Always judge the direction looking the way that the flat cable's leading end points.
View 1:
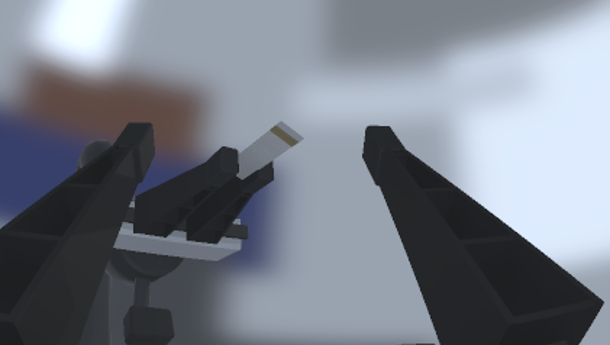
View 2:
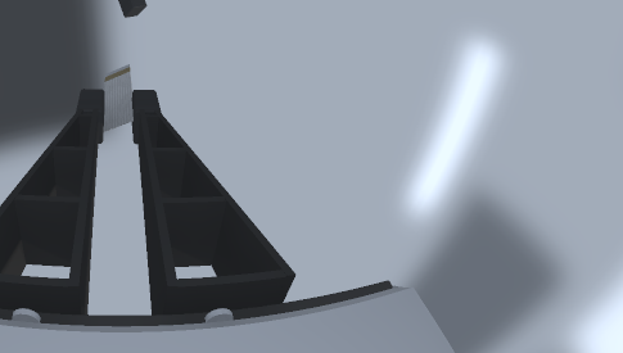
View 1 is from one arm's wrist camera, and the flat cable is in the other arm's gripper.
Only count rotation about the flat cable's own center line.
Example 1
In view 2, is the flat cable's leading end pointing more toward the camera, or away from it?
Away
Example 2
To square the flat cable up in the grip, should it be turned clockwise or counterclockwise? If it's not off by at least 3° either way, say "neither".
Clockwise
